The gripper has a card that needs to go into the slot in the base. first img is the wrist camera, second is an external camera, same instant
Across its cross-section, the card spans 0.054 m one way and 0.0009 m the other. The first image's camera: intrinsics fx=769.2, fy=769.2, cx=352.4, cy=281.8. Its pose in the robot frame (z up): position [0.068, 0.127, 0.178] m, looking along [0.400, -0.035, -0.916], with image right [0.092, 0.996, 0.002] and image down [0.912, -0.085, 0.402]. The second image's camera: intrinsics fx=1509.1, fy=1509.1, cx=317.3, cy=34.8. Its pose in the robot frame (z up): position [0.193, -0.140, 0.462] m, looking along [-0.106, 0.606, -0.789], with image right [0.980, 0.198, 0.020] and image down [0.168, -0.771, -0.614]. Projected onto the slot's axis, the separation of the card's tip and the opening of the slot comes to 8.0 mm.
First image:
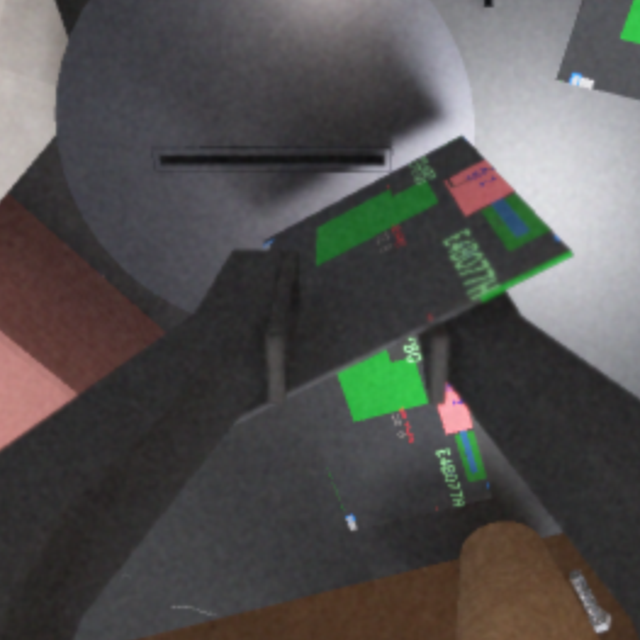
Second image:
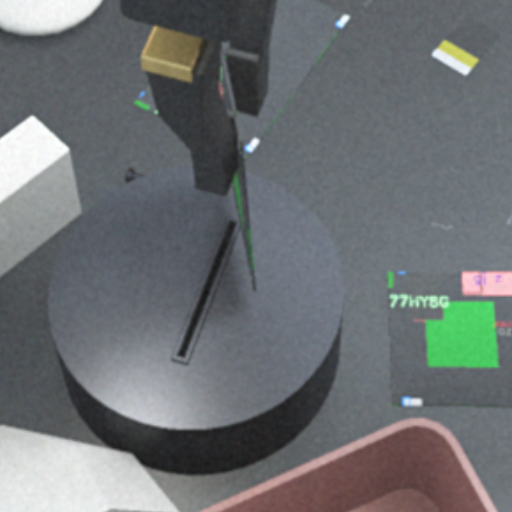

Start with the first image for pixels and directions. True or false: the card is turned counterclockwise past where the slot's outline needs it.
True
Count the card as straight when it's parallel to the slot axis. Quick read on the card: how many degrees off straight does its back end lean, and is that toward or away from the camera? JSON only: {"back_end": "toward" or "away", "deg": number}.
{"back_end": "toward", "deg": 3}
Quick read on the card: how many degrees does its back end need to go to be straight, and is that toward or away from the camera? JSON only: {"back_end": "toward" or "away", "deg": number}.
{"back_end": "away", "deg": 3}
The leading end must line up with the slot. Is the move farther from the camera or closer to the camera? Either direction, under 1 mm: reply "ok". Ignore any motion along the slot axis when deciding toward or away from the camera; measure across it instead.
Closer
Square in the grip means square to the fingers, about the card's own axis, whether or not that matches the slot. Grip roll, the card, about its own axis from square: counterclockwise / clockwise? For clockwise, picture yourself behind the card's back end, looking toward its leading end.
Counterclockwise
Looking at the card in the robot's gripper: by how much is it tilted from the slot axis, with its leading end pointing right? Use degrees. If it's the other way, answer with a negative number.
-1
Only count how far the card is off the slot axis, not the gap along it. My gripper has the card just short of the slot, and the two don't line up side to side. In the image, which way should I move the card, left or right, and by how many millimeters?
Left, 22.6 mm
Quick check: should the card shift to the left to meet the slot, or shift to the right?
It should shift to the left.
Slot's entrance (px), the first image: (272, 160)
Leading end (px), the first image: (362, 189)
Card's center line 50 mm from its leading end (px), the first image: (374, 257)
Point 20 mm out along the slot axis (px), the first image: (264, 183)
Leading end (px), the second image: (241, 226)
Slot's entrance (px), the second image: (208, 286)
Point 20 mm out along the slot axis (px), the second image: (205, 257)
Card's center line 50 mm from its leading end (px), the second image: (233, 141)
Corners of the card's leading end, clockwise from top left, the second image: (228, 168), (230, 167), (255, 287), (252, 288)
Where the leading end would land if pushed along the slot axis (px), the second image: (241, 237)
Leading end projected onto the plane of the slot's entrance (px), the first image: (361, 180)
